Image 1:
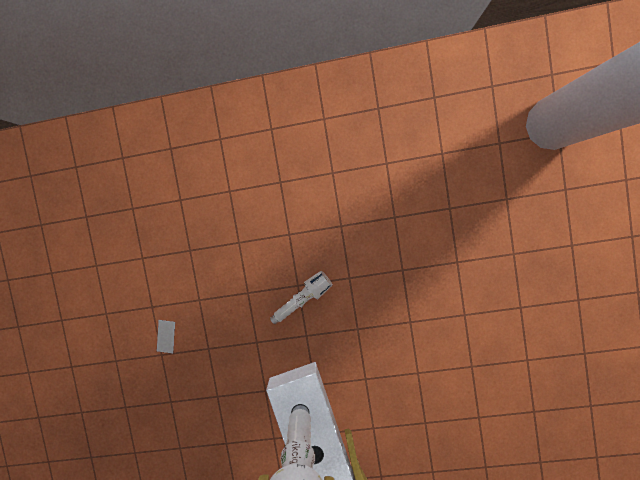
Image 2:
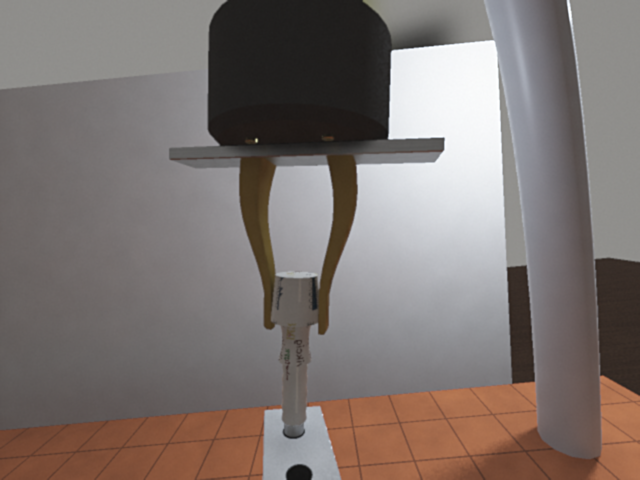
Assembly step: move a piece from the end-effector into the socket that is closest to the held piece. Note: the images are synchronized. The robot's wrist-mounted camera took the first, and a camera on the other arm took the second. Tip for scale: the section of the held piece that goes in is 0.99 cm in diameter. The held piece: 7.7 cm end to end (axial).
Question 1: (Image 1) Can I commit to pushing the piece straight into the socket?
Yes. It's lined up and straight, so guide it straight in.
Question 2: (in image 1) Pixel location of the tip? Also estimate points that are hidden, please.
(300, 413)
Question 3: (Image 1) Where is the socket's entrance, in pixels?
(300, 413)
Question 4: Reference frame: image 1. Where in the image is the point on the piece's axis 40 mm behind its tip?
(297, 464)
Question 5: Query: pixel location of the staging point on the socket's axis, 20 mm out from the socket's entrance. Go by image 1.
(299, 435)
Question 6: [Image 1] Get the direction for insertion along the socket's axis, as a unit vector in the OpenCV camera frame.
[-0.03, 0.00, 1.00]
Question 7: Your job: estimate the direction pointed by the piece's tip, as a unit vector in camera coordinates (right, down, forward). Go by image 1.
[-0.03, 0.00, 1.00]
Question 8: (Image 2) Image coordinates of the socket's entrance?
(293, 431)
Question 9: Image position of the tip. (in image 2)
(293, 430)
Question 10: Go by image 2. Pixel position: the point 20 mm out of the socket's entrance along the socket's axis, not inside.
(294, 391)
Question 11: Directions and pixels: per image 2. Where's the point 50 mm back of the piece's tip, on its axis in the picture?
(295, 329)
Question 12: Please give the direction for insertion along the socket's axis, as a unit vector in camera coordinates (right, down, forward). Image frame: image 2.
[-0.02, 1.00, 0.03]
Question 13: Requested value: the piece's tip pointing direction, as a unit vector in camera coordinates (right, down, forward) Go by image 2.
[-0.02, 1.00, 0.03]
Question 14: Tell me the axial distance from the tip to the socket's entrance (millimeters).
0.2 mm
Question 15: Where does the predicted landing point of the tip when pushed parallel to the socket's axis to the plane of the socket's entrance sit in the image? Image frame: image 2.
(293, 431)
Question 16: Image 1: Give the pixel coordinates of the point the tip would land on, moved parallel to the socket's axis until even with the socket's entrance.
(300, 413)
